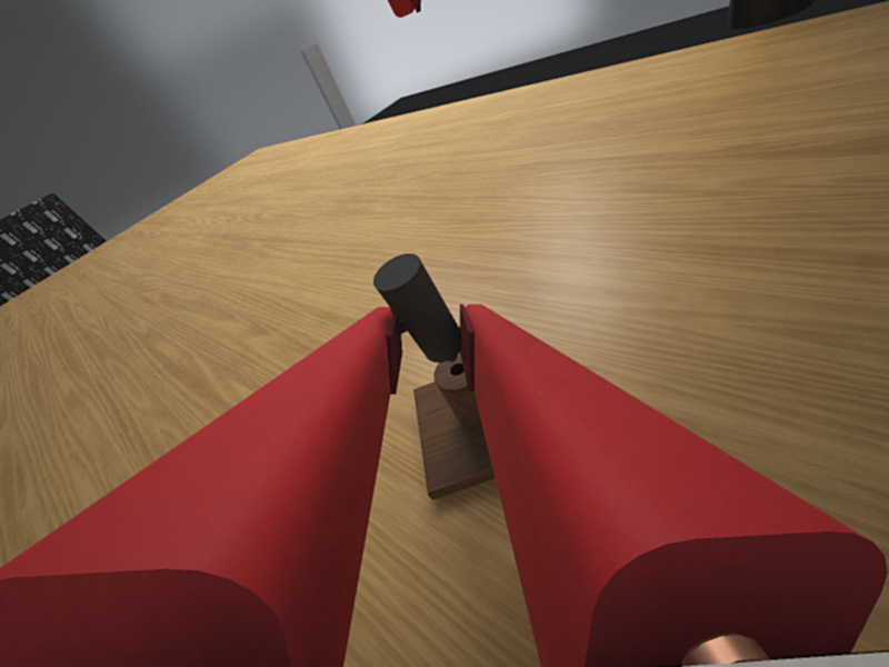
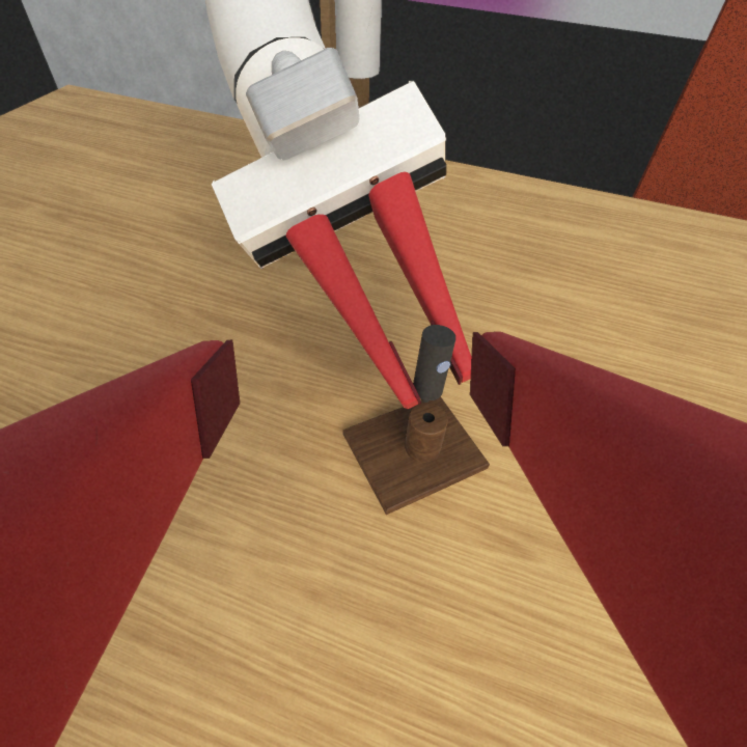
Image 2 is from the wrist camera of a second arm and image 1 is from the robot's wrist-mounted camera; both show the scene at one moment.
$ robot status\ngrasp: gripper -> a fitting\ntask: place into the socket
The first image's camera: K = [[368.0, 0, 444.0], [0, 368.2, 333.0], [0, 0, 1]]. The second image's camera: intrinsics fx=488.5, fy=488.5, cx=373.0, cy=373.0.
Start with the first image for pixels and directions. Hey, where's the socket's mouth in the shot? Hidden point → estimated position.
(457, 369)
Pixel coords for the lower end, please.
(452, 358)
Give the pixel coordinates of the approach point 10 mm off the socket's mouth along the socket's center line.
(448, 351)
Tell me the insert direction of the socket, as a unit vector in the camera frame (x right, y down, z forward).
[0.34, 0.68, 0.65]
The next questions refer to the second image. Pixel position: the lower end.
(425, 399)
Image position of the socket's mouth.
(428, 417)
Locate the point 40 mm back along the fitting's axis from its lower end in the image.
(438, 337)
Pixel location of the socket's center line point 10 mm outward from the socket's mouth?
(431, 405)
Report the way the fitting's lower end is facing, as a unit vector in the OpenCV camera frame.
[-0.07, 0.71, 0.70]
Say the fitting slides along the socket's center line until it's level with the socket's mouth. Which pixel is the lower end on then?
(422, 412)
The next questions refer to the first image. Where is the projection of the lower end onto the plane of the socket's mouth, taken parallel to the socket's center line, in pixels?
(462, 376)
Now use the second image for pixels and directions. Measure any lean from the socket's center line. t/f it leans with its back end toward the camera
false
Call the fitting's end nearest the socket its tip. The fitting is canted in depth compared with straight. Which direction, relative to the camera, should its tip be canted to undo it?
Away from the camera
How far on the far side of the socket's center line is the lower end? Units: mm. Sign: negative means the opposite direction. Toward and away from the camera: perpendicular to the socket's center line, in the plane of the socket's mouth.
2.5
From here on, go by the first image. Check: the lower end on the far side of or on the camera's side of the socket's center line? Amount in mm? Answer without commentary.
Camera's side, 4.1 mm
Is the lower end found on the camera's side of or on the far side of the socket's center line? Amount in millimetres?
Camera's side, 4.1 mm
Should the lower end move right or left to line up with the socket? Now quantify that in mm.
Left, 0.4 mm
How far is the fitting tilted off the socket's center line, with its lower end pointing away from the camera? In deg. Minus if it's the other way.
2
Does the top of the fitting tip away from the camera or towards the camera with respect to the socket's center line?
Towards
